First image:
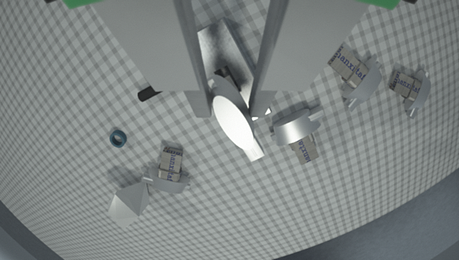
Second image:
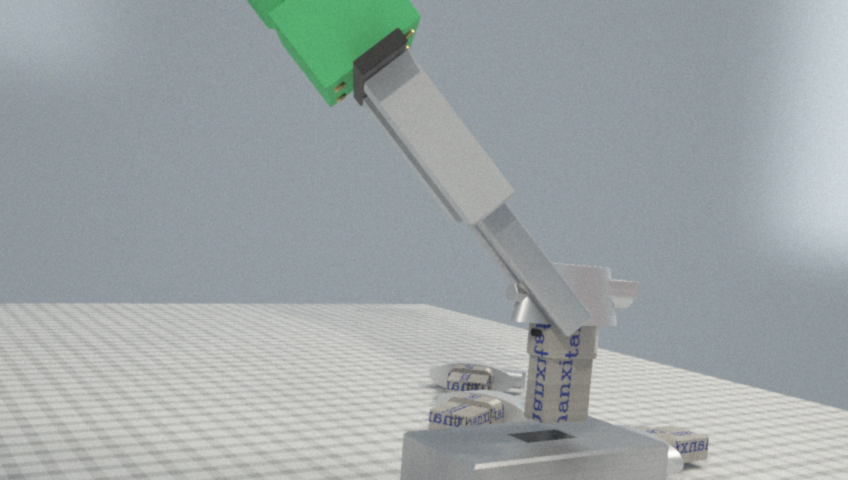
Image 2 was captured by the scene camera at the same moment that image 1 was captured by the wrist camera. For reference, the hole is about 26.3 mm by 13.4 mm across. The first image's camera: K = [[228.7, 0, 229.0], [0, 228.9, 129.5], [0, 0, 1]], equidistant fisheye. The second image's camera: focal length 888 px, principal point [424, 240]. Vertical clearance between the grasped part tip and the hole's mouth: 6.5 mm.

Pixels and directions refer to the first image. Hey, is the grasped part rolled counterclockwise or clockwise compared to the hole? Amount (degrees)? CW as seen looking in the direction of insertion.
2 deg counterclockwise
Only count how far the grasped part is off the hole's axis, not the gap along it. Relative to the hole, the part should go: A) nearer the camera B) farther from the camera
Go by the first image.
A
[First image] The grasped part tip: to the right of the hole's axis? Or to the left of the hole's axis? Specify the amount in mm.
3.1 mm right
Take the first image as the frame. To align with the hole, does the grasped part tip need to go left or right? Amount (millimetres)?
3.1 mm left
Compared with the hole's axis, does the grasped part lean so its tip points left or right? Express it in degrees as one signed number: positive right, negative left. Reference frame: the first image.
-3
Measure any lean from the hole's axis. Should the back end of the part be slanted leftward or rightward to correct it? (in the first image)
It should be slanted leftward.
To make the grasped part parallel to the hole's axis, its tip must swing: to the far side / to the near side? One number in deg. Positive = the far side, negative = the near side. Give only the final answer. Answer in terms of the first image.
+1
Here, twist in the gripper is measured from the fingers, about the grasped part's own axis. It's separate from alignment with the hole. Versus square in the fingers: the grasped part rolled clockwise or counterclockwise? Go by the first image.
counterclockwise
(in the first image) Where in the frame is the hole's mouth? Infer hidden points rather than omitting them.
[227, 81]
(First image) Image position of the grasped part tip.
[230, 89]
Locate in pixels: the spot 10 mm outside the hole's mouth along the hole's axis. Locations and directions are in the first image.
[227, 84]
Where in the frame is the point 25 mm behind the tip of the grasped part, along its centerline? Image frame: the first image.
[231, 100]
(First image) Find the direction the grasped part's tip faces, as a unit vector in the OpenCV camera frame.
[-0.03, -0.50, 0.86]
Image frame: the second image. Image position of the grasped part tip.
[555, 419]
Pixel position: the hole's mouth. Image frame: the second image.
[542, 435]
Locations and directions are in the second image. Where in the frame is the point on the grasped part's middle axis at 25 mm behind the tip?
[561, 359]
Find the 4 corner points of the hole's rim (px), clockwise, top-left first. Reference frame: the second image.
[506, 434], [555, 429], [577, 437], [527, 442]
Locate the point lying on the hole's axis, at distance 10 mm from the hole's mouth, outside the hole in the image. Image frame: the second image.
[544, 411]
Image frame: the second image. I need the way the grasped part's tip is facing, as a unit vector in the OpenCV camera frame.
[-0.09, 1.00, 0.00]
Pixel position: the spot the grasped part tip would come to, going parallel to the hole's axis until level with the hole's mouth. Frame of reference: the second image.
[554, 434]
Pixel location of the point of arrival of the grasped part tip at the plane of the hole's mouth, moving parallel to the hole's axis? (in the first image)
[230, 87]
